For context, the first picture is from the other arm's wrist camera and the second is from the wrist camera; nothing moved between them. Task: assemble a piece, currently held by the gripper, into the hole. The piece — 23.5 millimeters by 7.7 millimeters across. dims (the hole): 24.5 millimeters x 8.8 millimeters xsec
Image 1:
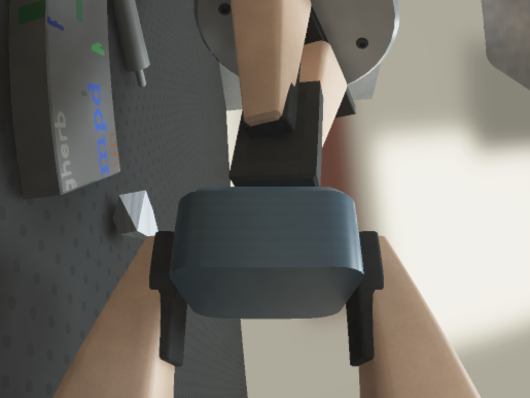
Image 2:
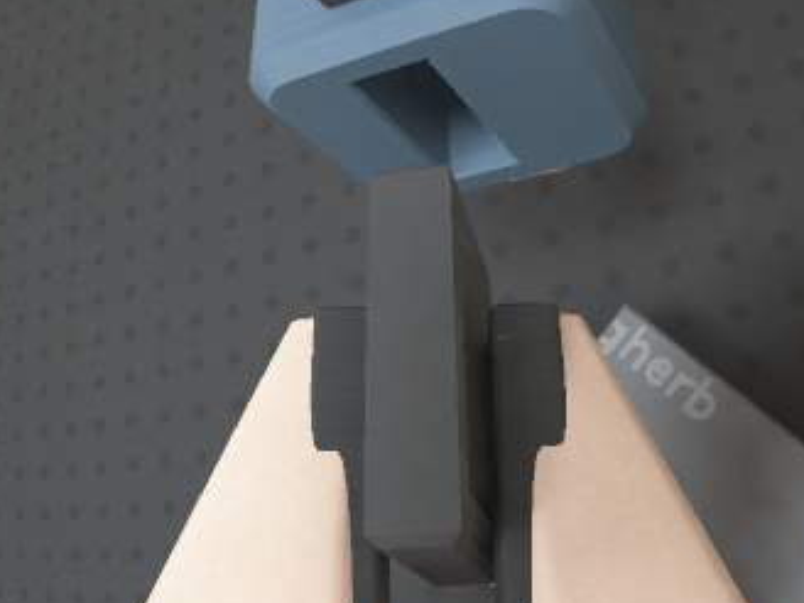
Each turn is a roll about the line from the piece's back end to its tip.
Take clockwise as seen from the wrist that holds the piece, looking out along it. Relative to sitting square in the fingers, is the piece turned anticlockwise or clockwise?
anticlockwise

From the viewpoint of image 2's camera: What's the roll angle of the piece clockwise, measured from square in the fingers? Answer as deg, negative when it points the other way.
-12

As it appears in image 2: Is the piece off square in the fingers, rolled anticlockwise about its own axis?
yes

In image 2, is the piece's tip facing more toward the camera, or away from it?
away
